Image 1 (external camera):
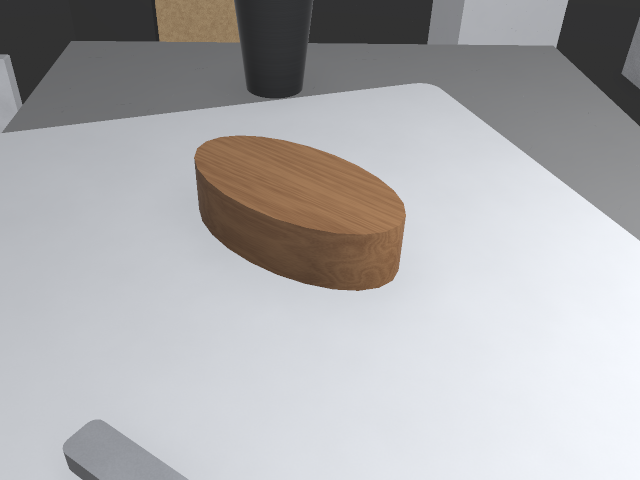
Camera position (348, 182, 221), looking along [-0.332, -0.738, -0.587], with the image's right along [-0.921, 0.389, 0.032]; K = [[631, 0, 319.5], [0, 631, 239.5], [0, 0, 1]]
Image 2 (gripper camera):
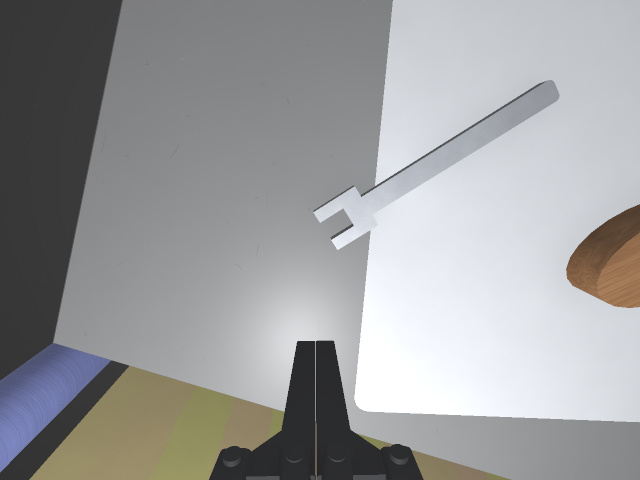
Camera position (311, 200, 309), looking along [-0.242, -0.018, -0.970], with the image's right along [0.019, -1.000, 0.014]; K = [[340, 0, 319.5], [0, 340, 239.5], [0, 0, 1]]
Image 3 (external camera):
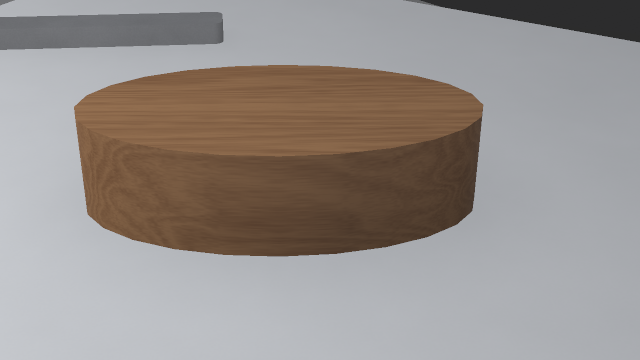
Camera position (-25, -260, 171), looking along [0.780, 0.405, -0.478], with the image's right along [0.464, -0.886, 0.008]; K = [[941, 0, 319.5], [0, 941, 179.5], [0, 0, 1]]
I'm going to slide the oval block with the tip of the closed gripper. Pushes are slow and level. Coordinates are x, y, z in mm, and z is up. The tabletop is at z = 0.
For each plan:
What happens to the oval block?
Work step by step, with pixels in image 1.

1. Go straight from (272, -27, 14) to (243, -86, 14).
Center of mass: (293, 206)
Path: (282, 318) to (293, 238)
Looking along the push, its line passes 2 mm right of the center of mass.
That leaves almost no lever to turn it.
Answer: It slides along with almost no turn.
